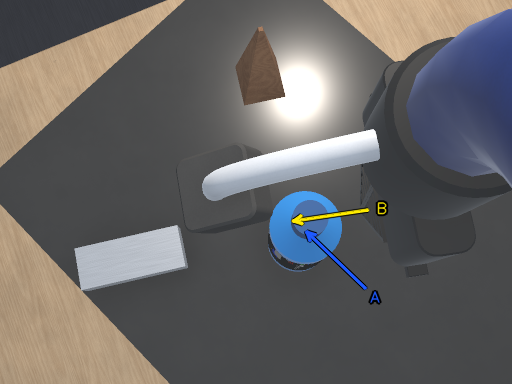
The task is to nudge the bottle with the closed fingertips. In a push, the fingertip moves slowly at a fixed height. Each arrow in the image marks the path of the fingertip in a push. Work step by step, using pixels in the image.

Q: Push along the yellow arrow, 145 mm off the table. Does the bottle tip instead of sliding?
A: Center of mass: [301, 233]
Path: [367, 210] to [293, 220]
The push is 145 mm up, and the edge of the base is 31 mm past the center of mass.
Tipping takes table friction over about 0.2, and most tables have more.
Answer: Yes.
